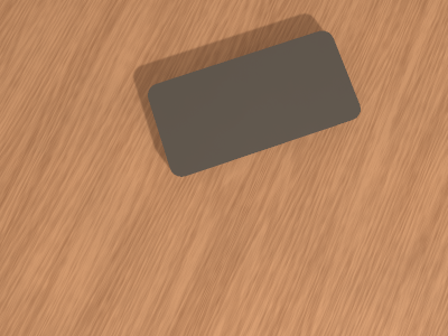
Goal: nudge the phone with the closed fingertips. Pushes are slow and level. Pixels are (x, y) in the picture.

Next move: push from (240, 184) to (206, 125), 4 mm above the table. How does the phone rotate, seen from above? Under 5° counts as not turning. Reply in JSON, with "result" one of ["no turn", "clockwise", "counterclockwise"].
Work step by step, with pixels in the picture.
In the picture, it goes mostly up.
The center of mass is at (253, 102).
The push's line passes left of the center of mass.
Pushing up, left of the center of mass, turns it clockwise.
Answer: {"result": "clockwise"}
